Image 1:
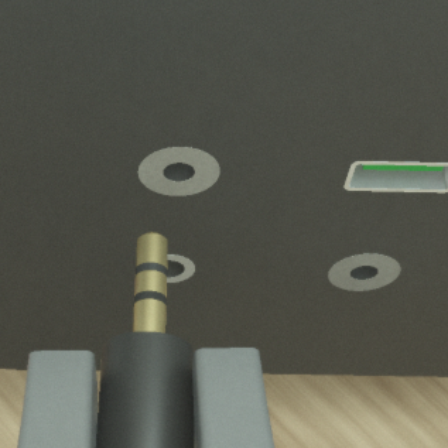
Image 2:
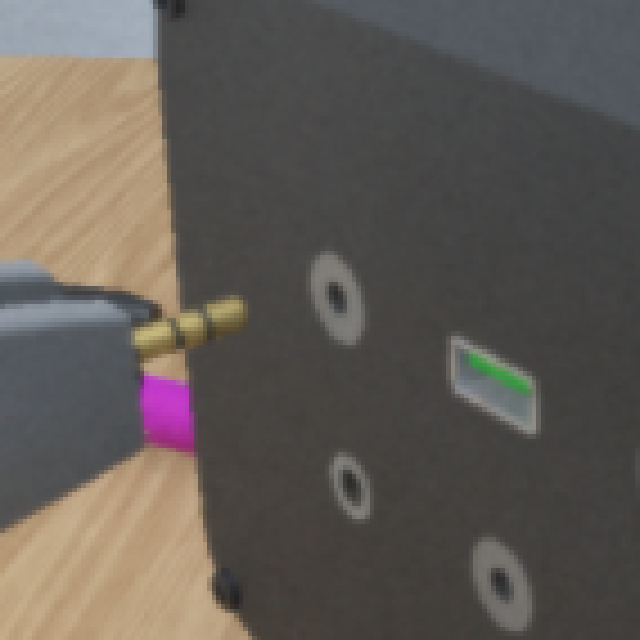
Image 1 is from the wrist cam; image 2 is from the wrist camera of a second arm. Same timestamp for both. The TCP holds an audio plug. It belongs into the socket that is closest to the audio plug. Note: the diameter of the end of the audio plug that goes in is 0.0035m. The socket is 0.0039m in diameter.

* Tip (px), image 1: (152, 237)
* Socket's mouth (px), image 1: (178, 172)
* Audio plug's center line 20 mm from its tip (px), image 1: (146, 406)
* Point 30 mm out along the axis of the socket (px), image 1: (186, 410)
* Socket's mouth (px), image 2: (337, 298)
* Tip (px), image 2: (242, 312)
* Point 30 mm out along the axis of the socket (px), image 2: (81, 380)
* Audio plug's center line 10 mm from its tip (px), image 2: (156, 340)
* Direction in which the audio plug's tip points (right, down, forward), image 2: [0.81, -0.27, 0.52]
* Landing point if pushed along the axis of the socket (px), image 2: (320, 287)
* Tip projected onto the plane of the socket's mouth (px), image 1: (151, 170)
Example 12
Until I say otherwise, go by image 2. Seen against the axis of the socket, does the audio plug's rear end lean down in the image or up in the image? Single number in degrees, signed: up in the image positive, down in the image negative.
0
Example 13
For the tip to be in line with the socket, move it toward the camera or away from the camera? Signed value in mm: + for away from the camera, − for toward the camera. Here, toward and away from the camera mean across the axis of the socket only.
-3
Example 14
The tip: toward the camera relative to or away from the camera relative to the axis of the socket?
Away
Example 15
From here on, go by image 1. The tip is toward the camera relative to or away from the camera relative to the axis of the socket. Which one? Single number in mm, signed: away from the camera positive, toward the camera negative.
0
